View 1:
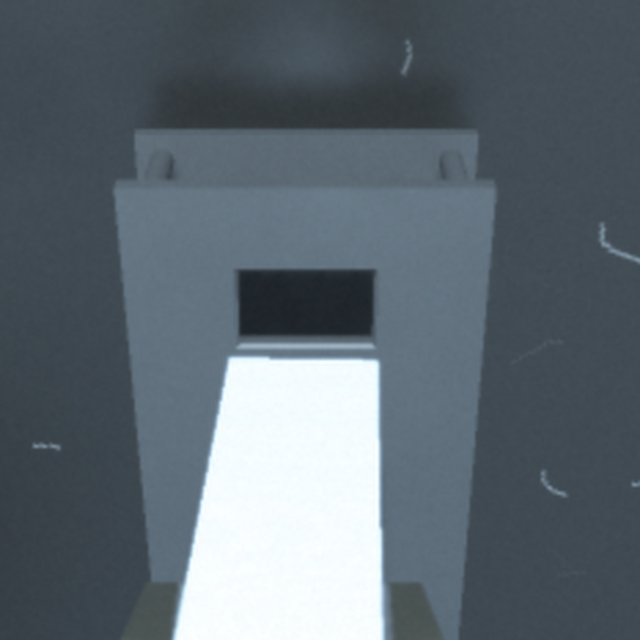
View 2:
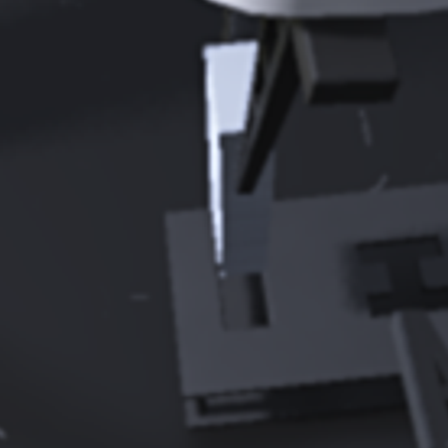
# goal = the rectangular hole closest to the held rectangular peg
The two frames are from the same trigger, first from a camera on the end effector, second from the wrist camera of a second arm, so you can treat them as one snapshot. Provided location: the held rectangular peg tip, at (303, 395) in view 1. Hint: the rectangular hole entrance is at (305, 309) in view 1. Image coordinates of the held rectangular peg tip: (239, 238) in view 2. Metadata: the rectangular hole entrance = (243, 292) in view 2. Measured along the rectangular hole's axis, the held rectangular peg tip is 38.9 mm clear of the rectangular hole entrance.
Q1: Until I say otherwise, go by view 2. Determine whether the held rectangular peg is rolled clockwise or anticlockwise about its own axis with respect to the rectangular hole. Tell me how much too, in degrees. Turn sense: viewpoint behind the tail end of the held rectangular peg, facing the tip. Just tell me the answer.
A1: 0°
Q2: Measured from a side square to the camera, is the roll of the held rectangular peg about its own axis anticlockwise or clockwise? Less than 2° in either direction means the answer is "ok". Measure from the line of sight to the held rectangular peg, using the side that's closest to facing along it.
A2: anticlockwise
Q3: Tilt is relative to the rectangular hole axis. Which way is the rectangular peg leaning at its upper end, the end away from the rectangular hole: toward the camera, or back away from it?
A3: Toward the camera
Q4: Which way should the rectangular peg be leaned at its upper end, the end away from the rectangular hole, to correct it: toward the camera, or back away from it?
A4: Back away from it
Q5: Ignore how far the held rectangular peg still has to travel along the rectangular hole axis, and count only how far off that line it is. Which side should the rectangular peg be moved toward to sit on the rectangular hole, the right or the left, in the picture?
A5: right
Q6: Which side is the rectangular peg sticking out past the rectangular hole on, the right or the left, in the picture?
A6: left
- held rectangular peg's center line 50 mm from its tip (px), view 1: (289, 565)
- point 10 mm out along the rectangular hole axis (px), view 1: (305, 331)
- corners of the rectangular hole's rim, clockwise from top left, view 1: (236, 272), (374, 272), (372, 345), (239, 345)
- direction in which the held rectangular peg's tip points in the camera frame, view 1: [0.03, -0.58, 0.81]
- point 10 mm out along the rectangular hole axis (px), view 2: (243, 279)
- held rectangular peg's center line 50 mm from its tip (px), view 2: (240, 149)
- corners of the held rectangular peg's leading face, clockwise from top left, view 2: (212, 206), (256, 201), (266, 271), (221, 276)
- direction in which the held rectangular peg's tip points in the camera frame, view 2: [0.04, 0.42, 0.90]
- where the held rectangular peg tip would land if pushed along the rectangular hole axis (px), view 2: (239, 293)
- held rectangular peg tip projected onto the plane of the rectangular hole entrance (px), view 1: (305, 301)
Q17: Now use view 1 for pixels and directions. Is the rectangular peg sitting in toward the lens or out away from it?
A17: in
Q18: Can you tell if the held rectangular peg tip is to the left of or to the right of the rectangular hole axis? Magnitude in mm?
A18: left, 0.1 mm
